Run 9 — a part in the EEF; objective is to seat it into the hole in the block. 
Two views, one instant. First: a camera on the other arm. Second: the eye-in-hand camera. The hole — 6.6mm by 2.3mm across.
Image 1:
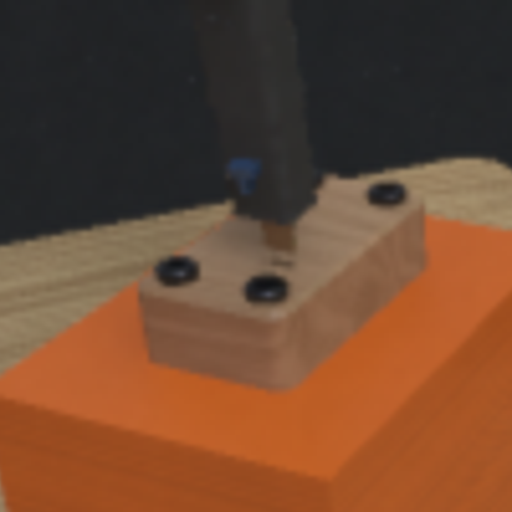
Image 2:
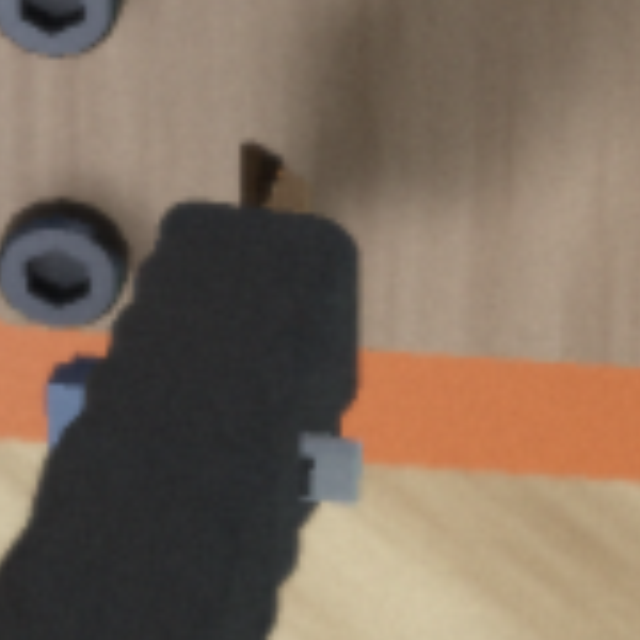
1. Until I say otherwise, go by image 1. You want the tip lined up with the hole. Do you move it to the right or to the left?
left
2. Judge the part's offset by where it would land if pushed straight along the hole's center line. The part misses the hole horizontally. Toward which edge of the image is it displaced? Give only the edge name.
right
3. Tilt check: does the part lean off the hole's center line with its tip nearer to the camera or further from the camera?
further
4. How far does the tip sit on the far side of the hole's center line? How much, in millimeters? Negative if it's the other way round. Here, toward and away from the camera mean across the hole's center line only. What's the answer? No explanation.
1.7
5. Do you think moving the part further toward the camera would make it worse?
No
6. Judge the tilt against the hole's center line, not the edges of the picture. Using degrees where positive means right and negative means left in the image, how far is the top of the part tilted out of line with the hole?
-4°
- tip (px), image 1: (283, 248)
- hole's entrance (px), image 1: (278, 262)
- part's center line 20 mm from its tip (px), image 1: (263, 136)
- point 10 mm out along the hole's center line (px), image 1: (272, 205)
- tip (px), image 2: (296, 216)
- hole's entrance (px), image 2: (262, 196)
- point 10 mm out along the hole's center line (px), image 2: (234, 314)
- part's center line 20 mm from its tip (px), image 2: (195, 465)
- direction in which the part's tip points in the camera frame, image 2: [0.17, -0.37, 0.91]
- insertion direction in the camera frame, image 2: [0.06, -0.38, 0.92]
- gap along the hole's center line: 1.6 mm
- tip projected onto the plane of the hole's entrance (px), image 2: (300, 197)
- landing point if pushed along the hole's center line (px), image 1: (284, 257)
